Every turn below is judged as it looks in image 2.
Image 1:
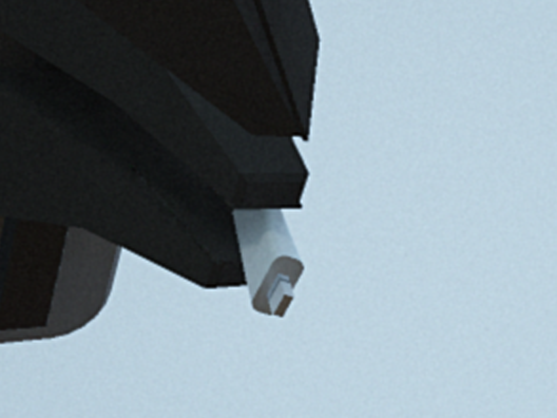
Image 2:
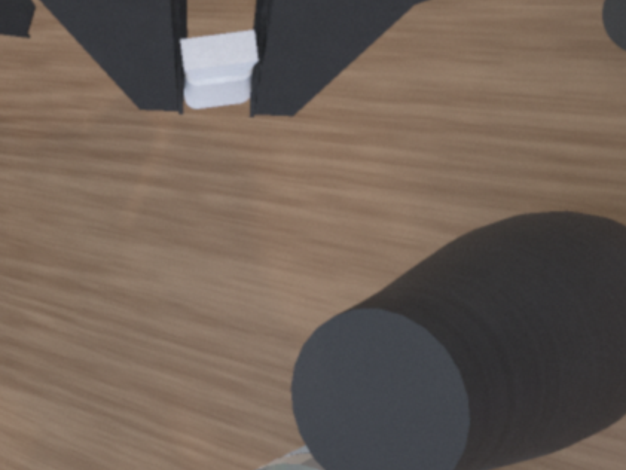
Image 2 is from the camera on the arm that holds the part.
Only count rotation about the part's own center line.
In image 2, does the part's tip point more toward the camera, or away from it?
Away

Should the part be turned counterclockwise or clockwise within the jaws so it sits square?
Clockwise
